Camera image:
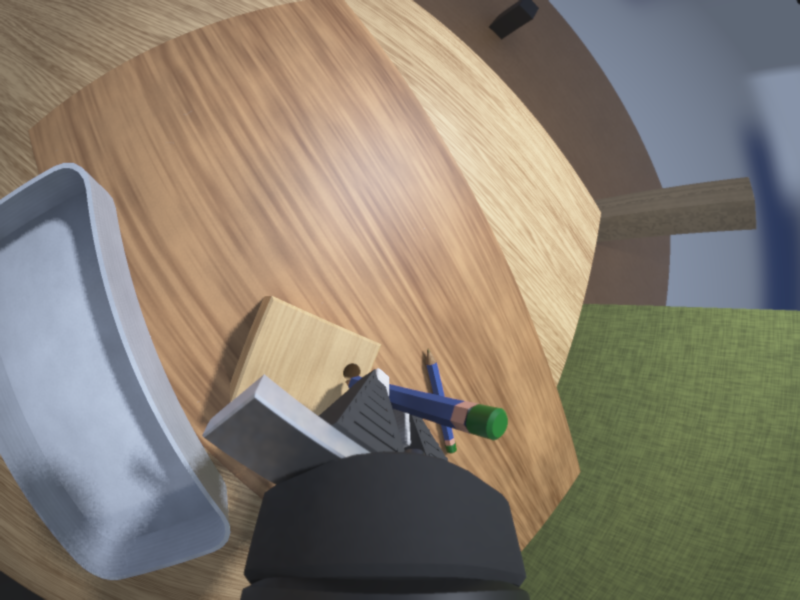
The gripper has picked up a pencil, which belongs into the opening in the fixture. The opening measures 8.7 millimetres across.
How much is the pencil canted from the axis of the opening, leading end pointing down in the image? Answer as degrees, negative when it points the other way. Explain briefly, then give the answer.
Leading end at (346, 381)
50 mm back along its center line: (410, 401)
If it were straight, that would be at (400, 417)
The difference has a component of 13.5 px up in the image
At about 2.85 px/mm, that's 13.5 / 2.85 = 4.7 mm
Its tail end leans asin(4.7 / 50) = 5° that way, so its leading end points down in the image
=> 5
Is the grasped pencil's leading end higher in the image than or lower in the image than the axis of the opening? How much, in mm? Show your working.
Leading end at (346, 381), opening at (351, 372)
Gap along the axis ≈ 2.3 mm
Pushed straight in, it lands at (344, 380)
Its miss has a component of 6.9 px down in the image
Scale that way ≈ 2.06 px/mm
Offset = 6.9 / 2.06 = 3.3 mm
=> lower, 3.3 mm
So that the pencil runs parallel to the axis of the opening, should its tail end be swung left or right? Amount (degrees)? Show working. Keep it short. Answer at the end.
Leading end at (346, 381)
50 mm back along its center line: (410, 401)
If it were straight, that would be at (400, 417)
The difference has a component of 10.9 px right
At about 2.7 px/mm, that's 10.9 / 2.7 = 4.0 mm
Its tail end leans asin(4.0 / 50) = 5° that way, so its leading end points left
=> left, 5 deg
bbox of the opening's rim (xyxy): [343, 363, 360, 381]
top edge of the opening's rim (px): (351, 363)
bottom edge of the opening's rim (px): (352, 381)
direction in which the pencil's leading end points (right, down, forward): [-0.54, 0.07, 0.84]
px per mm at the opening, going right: 2.0
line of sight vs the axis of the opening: 25 deg
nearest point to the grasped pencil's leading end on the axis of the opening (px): (353, 373)
